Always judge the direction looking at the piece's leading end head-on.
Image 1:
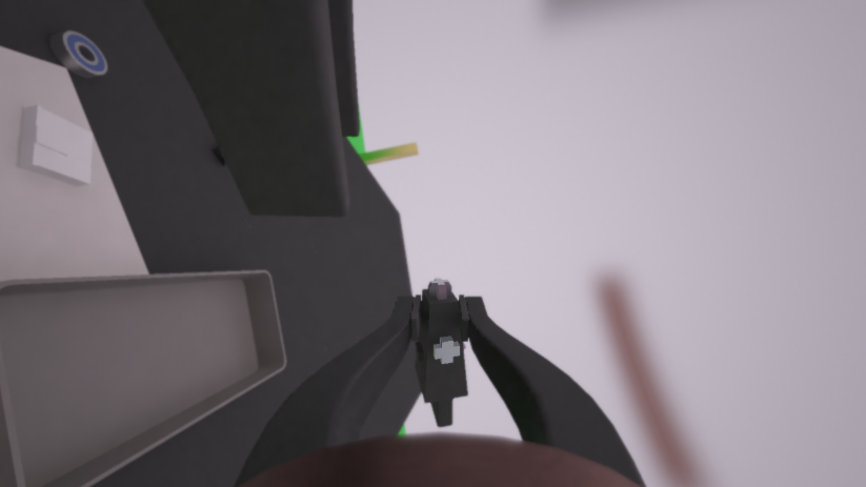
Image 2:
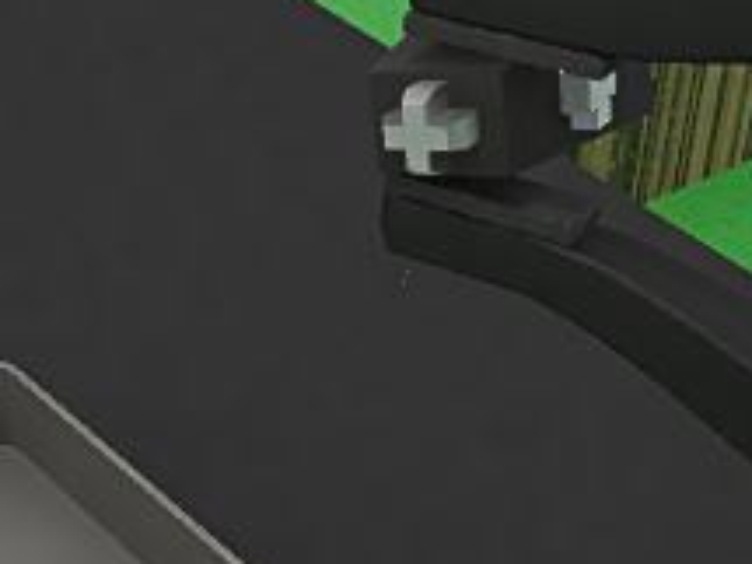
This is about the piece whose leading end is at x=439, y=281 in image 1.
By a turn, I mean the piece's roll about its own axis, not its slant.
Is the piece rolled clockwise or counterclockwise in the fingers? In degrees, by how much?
counterclockwise, 14°
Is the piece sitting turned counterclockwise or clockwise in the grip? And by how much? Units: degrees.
counterclockwise, 14°
